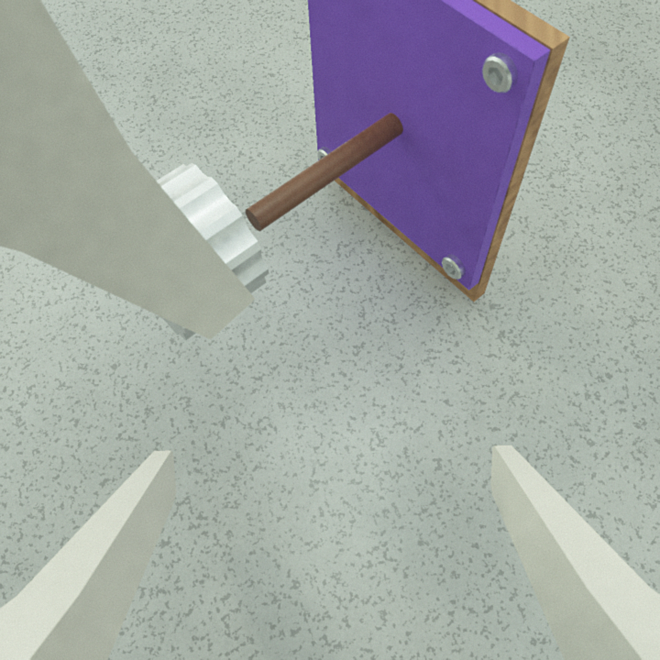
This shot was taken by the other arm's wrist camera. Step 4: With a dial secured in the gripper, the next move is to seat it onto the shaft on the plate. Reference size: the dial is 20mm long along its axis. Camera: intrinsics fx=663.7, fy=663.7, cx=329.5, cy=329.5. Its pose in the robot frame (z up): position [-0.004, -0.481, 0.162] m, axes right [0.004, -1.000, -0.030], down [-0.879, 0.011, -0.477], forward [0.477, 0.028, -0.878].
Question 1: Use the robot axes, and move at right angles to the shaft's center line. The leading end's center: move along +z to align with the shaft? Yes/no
No

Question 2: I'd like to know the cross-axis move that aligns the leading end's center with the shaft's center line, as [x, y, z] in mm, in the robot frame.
[-0.6, -0.5, -3.0]
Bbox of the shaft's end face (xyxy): [245, 209, 261, 231]

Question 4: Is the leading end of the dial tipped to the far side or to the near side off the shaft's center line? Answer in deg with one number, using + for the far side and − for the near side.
0

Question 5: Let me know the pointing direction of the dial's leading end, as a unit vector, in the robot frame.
[0.66, -0.75, 0.00]
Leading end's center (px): (224, 225)
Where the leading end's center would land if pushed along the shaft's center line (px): (248, 209)
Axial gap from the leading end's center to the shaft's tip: 6 mm

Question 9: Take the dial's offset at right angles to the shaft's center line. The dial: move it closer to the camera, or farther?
Farther
